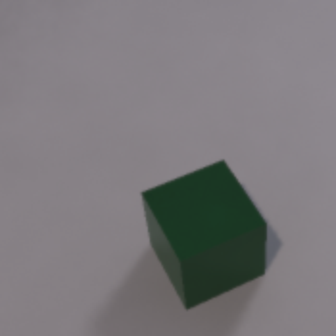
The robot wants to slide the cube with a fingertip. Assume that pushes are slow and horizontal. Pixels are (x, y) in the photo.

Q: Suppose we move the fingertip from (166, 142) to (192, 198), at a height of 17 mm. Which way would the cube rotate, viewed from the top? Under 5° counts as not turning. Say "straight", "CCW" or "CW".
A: straight
